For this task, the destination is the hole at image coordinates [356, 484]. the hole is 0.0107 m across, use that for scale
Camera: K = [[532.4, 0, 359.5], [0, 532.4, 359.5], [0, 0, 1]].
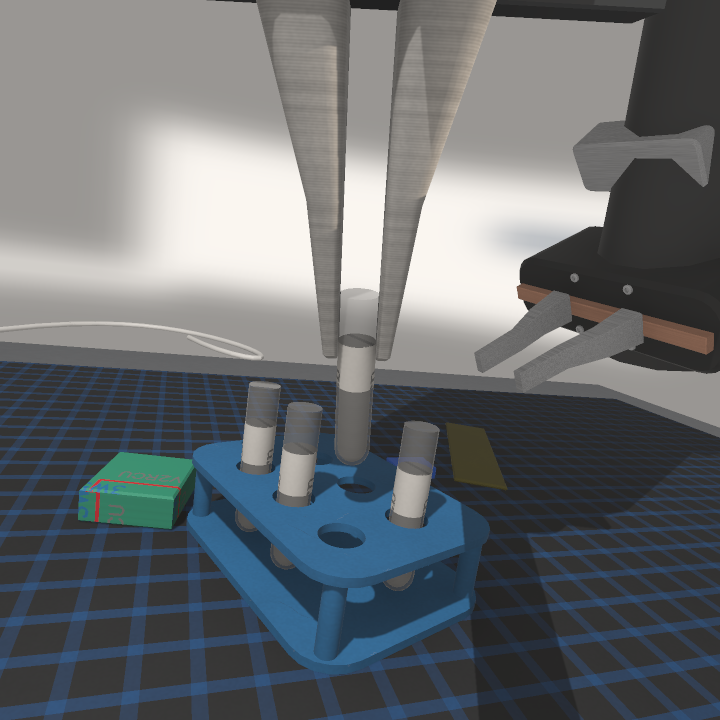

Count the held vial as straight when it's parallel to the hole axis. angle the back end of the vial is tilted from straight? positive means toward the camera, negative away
+14°

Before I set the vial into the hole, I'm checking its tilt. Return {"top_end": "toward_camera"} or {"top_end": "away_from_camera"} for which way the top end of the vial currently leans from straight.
{"top_end": "toward_camera"}

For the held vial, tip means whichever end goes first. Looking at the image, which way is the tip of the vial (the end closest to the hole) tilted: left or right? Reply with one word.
right

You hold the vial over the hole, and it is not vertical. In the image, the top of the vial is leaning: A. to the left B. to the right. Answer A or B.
A

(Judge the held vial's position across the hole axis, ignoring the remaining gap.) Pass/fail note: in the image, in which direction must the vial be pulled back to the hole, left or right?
Right

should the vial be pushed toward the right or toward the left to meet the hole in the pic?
toward the right

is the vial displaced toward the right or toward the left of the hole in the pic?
toward the left

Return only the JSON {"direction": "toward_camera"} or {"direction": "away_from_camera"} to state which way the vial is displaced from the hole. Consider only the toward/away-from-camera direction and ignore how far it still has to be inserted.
{"direction": "toward_camera"}
